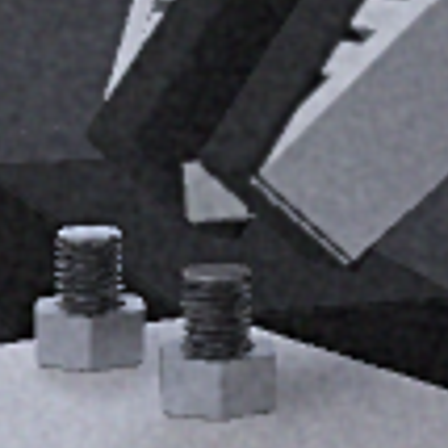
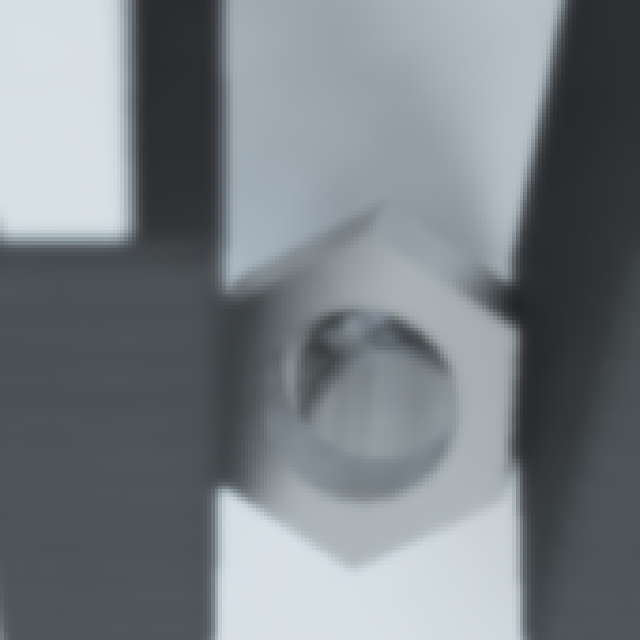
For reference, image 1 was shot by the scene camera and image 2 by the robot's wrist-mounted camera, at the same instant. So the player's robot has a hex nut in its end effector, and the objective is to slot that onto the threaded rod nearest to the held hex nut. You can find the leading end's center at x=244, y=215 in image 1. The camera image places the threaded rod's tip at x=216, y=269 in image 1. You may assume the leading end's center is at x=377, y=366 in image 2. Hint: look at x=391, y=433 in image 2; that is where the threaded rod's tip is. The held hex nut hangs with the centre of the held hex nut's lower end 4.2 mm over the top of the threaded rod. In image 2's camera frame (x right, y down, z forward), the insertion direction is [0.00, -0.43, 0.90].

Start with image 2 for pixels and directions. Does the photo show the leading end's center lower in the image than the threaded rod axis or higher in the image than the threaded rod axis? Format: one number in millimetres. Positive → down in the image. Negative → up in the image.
-3.4
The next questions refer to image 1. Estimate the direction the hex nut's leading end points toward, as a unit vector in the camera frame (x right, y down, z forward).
[0.10, 0.99, 0.03]
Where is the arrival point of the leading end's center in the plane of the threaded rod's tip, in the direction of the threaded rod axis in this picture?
x=244, y=263
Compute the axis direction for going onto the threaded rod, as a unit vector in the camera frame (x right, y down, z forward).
[-0.01, 0.99, 0.15]
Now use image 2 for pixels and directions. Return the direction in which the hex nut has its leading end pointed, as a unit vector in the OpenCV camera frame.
[0.16, -0.43, 0.89]
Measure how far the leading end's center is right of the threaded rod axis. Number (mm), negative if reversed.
-0.8
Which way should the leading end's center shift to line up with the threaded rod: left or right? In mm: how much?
Right, 0.8 mm
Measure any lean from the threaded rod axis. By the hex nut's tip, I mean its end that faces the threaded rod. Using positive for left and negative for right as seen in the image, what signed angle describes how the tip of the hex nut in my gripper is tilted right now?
-9°
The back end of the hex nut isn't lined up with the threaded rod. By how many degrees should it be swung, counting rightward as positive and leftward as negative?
+9°
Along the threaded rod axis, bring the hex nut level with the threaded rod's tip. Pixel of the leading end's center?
x=371, y=336
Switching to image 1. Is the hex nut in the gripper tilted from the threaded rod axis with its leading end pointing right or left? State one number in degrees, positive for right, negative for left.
6
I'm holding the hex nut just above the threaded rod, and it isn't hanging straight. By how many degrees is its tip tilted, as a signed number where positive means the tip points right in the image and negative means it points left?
6°
